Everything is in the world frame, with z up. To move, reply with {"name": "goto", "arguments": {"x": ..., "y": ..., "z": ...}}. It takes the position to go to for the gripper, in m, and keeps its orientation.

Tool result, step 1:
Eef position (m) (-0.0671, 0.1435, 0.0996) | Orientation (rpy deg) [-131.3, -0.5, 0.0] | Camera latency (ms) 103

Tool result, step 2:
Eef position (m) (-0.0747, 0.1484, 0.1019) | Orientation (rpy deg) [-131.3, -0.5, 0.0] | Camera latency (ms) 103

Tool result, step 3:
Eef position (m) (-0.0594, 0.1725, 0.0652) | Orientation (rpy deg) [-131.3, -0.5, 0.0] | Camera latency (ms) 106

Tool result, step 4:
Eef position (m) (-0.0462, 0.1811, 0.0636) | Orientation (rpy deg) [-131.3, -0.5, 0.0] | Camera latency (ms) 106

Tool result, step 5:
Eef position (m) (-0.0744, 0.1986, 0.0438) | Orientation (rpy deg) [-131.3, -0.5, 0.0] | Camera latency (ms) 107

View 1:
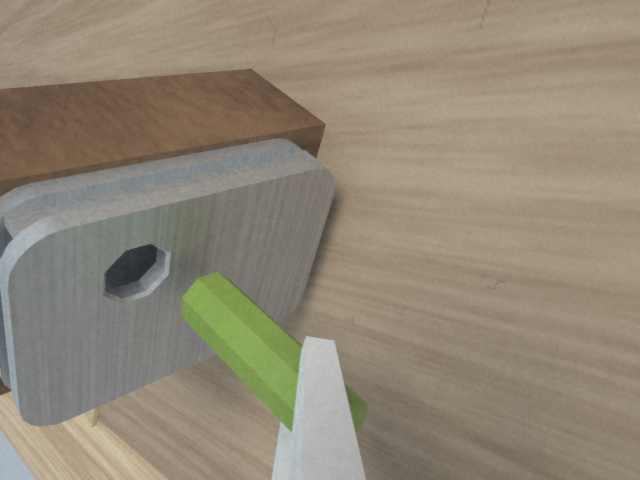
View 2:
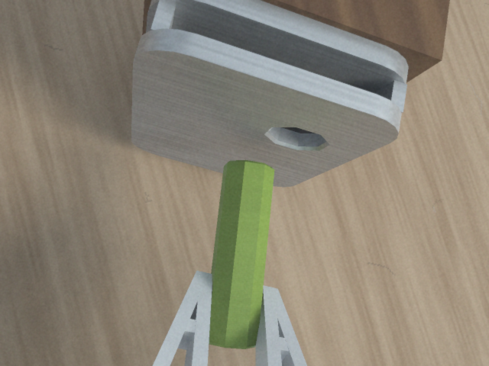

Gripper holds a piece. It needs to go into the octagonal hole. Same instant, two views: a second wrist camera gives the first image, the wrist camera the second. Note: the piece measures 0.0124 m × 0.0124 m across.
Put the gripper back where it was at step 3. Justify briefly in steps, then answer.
Now at (-0.0744, 0.1986, 0.0438)
Move by (0.0150, -0.0261, 0.0214)
x: -0.0744 + 0.0150 = -0.0594
y: 0.1986 - 0.0261 = 0.1725
z: 0.0438 + 0.0214 = 0.0652
So: {"name": "goto", "arguments": {"x": -0.0594, "y": 0.1725, "z": 0.0652}}

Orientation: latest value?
[-131.3, -0.5, 0.0]

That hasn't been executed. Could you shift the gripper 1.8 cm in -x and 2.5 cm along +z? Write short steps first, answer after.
Now at (-0.0744, 0.1986, 0.0438)
Move by (-0.0180, 0.0000, 0.0250)
x: -0.0744 - 0.0180 = -0.0924
y: 0.1986 + 0.0000 = 0.1986
z: 0.0438 + 0.0250 = 0.0688
So: {"name": "goto", "arguments": {"x": -0.0924, "y": 0.1986, "z": 0.0688}}
